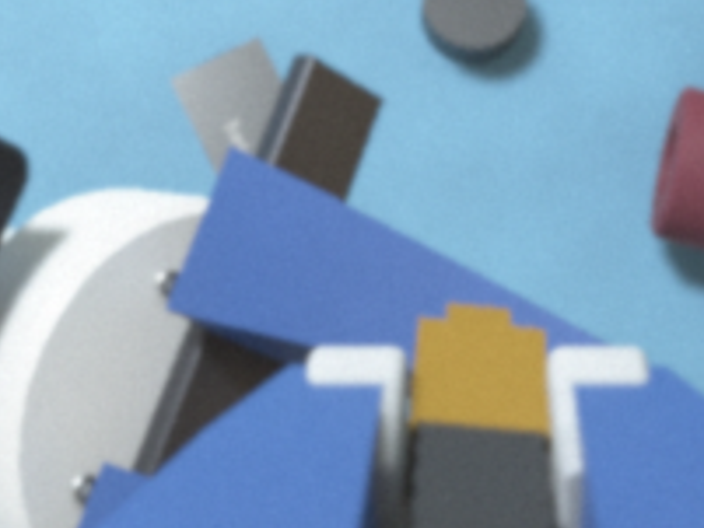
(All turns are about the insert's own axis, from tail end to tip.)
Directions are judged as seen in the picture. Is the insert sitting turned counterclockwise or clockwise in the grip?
Clockwise
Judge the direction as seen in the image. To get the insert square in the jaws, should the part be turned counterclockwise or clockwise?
Counterclockwise
